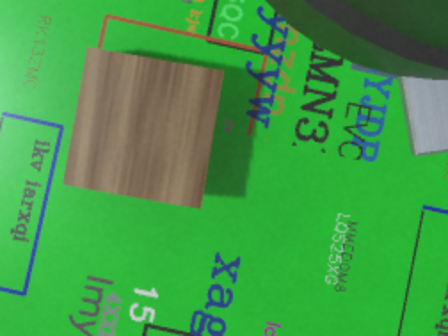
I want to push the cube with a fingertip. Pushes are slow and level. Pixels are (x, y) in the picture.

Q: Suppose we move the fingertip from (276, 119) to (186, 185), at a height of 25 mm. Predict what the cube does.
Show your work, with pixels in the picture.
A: In the picture, it goes mostly left.
The center of mass is at (142, 125).
The push's line passes below the center of mass.
Pushing left, below the center of mass, turns it clockwise.
Answer: It slides, and turns clockwise by about 25° (seen from above).
